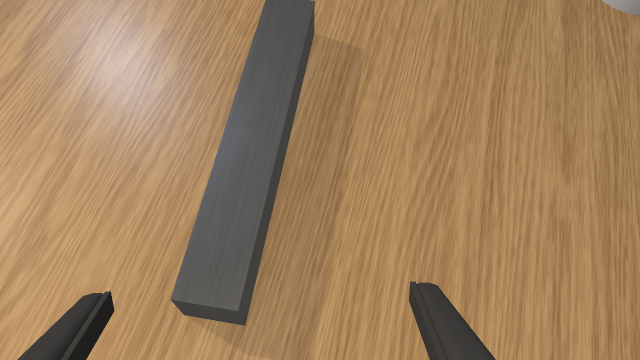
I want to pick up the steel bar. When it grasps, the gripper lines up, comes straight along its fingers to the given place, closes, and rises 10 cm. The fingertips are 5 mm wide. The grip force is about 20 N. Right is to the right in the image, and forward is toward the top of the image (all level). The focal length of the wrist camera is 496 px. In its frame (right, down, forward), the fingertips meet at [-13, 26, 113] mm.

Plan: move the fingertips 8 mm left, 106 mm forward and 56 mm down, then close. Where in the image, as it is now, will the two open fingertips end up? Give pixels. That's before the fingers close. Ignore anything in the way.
[191, 91] and [347, 88]

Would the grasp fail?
Yes

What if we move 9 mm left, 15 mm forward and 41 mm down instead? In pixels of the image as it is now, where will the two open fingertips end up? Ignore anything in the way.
[140, 290] and [355, 283]
